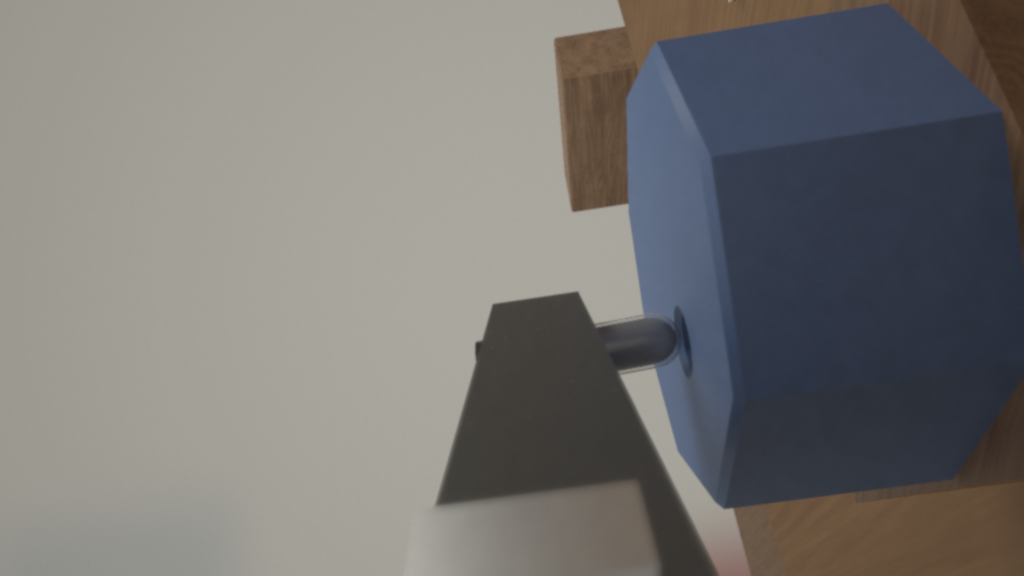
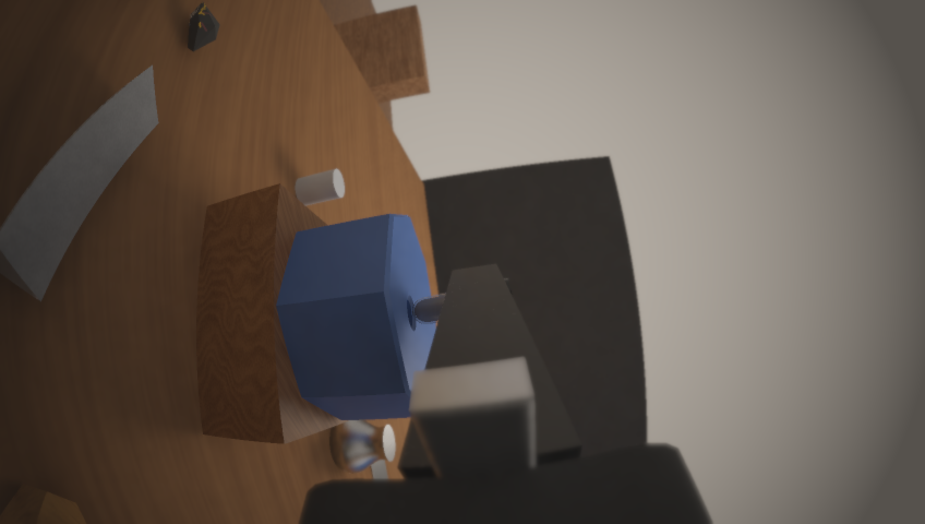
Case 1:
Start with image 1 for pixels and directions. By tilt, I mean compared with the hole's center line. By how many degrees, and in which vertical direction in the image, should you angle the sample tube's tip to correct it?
3° down

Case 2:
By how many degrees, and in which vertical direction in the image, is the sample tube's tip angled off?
3° up

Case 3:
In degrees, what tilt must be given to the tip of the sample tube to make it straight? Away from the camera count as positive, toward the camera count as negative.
+2°

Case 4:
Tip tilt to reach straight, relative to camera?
2° away from the camera.

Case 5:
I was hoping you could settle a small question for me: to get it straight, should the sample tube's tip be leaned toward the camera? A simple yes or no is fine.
No

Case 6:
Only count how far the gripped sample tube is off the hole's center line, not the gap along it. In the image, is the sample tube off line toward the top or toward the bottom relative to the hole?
Toward the top

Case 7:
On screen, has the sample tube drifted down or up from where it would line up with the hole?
Up
